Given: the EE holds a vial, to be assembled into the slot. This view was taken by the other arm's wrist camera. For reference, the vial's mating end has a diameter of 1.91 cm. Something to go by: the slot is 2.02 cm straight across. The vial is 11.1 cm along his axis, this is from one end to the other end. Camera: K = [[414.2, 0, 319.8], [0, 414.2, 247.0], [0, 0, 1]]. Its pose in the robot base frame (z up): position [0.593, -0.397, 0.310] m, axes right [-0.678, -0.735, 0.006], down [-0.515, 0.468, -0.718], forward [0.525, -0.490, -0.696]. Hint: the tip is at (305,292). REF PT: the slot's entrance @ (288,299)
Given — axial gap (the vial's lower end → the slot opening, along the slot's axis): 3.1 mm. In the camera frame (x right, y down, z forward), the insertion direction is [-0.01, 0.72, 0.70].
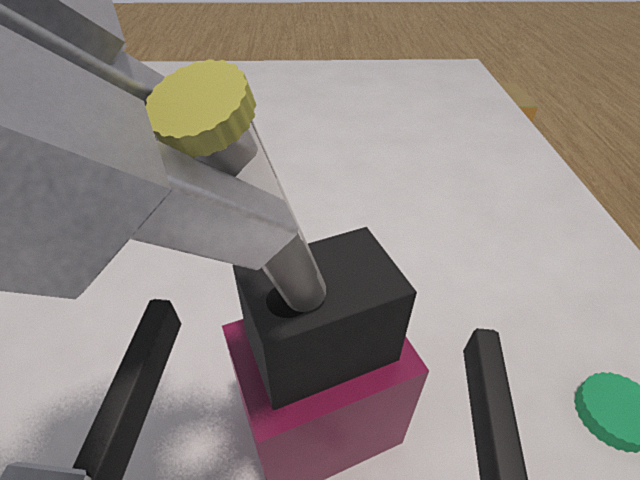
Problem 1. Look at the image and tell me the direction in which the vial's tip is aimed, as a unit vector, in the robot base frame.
[0.08, -0.34, -0.94]
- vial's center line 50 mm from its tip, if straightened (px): (303,204)
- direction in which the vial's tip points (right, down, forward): [0.19, 0.48, 0.86]
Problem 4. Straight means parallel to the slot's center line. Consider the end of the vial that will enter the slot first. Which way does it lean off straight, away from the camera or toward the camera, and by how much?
Away from the camera, 16°
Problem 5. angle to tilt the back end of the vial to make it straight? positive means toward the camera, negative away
-16°
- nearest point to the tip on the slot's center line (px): (288,295)
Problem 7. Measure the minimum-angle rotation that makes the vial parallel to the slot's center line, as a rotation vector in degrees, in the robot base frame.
[20, 5, 0]
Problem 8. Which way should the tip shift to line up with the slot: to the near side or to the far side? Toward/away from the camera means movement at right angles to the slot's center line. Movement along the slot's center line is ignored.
near side
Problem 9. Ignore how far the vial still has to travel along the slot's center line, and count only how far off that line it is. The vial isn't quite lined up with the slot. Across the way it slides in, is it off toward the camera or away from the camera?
away
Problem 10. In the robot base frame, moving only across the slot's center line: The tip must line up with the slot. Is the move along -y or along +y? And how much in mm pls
+y, 6.9 mm
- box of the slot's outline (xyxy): [266, 283, 310, 318]
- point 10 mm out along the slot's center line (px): (287,285)
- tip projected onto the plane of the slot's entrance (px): (305,296)
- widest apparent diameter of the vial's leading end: 38 px
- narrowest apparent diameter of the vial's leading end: 34 px
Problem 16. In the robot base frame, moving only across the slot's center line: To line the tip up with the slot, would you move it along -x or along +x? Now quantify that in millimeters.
+x, 4.0 mm
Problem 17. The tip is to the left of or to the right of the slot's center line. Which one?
right
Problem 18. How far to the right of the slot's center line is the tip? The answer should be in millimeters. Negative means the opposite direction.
7.9
